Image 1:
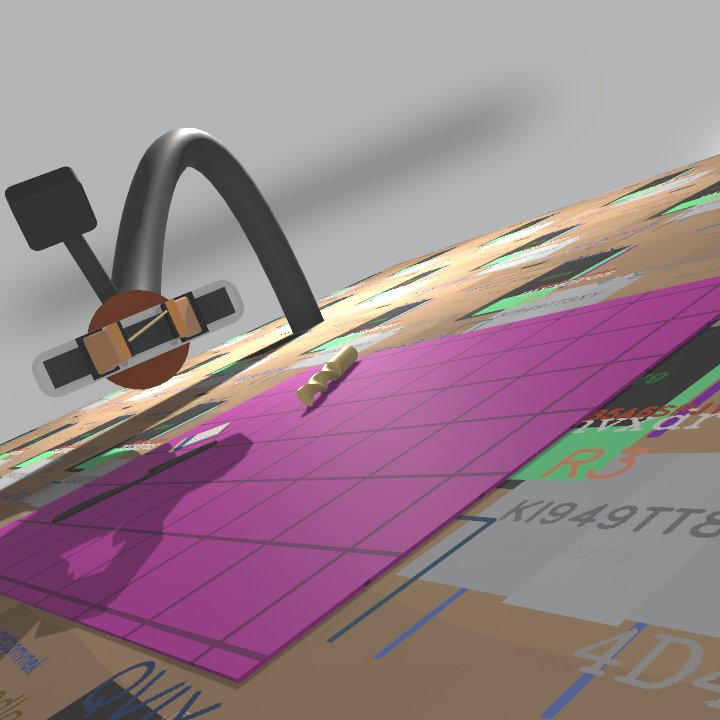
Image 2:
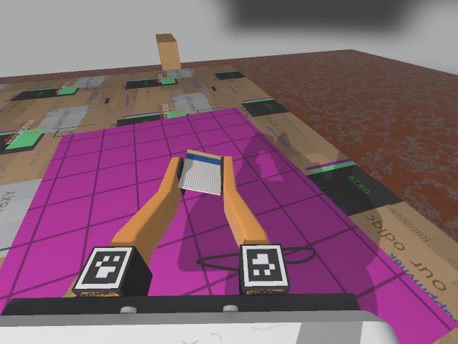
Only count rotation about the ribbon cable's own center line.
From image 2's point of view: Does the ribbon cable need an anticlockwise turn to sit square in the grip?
Yes

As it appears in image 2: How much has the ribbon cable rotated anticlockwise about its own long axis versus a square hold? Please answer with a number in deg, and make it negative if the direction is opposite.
-15.4

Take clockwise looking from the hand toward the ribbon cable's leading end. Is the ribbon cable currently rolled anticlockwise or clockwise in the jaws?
Clockwise
